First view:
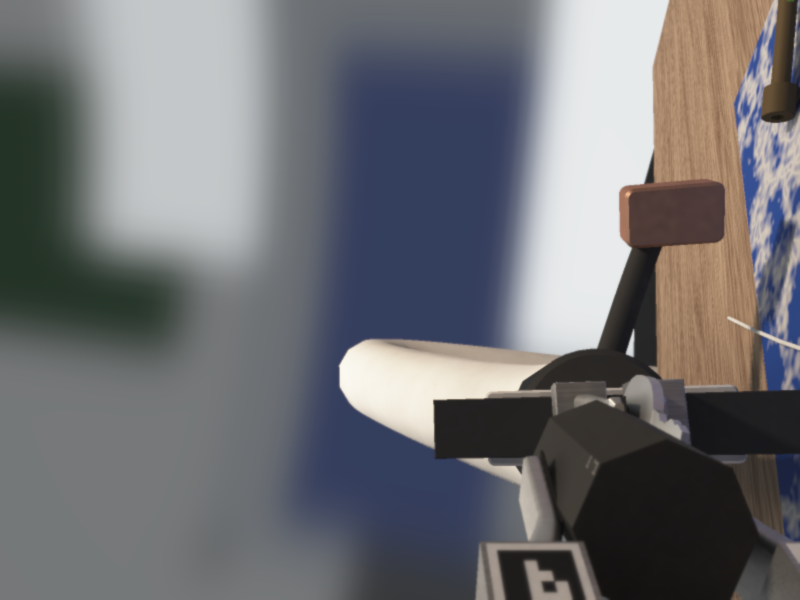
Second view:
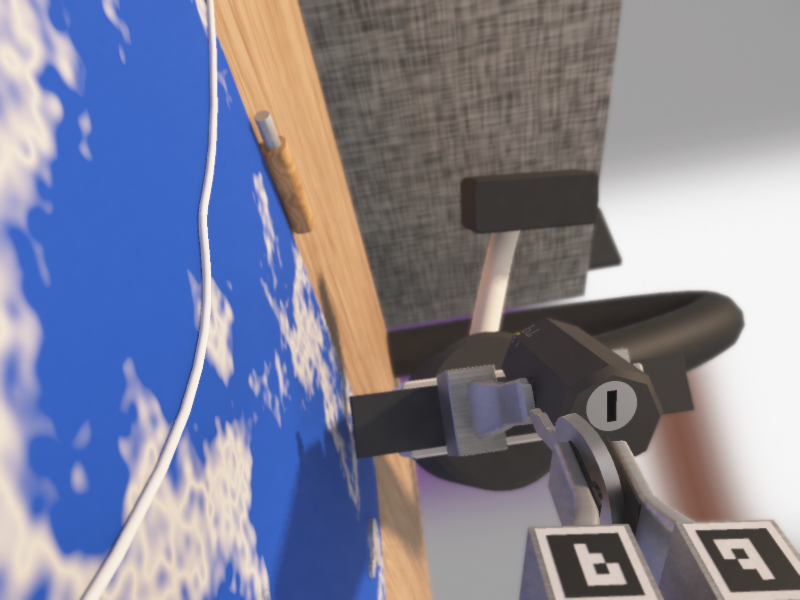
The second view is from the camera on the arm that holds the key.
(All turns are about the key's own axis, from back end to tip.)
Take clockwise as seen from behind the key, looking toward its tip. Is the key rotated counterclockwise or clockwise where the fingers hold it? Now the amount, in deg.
14° counterclockwise
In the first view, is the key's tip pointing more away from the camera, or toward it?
Toward
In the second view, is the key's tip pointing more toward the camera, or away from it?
Away
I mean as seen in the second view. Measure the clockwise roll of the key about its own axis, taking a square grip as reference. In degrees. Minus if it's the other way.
-14
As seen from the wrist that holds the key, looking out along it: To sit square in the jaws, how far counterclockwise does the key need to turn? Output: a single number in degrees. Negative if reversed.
-14
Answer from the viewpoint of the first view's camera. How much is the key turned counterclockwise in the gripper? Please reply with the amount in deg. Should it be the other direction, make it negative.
-14
